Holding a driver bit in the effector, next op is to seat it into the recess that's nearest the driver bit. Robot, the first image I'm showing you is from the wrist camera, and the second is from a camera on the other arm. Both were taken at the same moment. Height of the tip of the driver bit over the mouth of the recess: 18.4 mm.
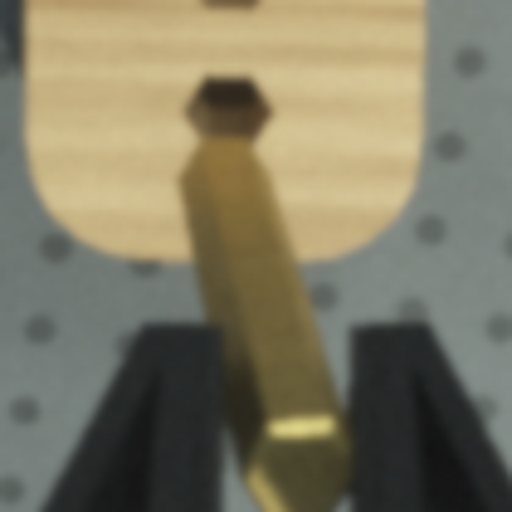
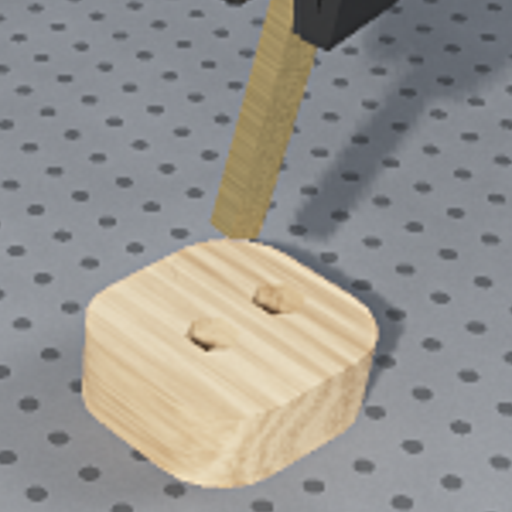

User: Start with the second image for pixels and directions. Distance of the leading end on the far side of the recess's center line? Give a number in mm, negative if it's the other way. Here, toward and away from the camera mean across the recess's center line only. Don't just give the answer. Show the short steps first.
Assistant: The second image: leading end at (236, 225), recess at (213, 334)
The first image: leading end at (223, 175), recess at (228, 112)
Let g be the gap along the axis, d the offset away from the second image's camera, and s the offset to the right in the second image
s ≈ 1.3 mm
In the second image it looks 15.7 mm out along the axis: 0.81 g + 0.59 d = 15.7
In the first image it looks 5.5 mm out along the axis: 0.4 g - 0.66 d - 0.63 s = 5.5
Solving: g = 18.3 mm, d = 1.5 mm
=> 1.5
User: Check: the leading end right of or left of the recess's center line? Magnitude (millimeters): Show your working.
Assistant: Leading end at (236, 225), recess at (213, 334)
Gap along the axis ≈ 18.4 mm
Pushed straight in, it lands at (221, 329)
Its miss has a component of 8.1 px right
Scale that way ≈ 6.41 px/mm
Offset = 8.1 / 6.41 = 1.3 mm
=> 1.3 mm right
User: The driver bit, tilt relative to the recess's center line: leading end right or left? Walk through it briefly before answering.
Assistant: Leading end at (236, 225)
20 mm back along its center line: (271, 103)
If it were straight, that would be at (254, 96)
The difference has a component of 18.1 px right
At about 7.33 px/mm, that's 18.1 / 7.33 = 2.5 mm
Its back end leans asin(2.5 / 20) = 7° that way, so its leading end points left
=> Left
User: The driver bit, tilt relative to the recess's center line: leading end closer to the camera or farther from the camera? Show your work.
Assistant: Leading end at (236, 225)
20 mm back along its center line: (271, 103)
If it were straight, that would be at (254, 96)
The difference has a component of 4.1 px closer to the camera
At about 3.77 px/mm, that's 4.1 / 3.77 = 1.1 mm
Its back end leans asin(1.1 / 20) = 3° that way, so its leading end points farther from the camera
=> Farther
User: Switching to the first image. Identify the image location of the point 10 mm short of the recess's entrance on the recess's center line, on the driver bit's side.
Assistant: (225, 156)
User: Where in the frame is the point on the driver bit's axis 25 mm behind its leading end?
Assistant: (255, 301)
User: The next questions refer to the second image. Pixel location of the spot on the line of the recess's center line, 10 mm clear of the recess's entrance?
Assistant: (220, 279)
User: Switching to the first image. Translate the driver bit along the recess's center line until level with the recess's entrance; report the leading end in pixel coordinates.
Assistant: (227, 93)
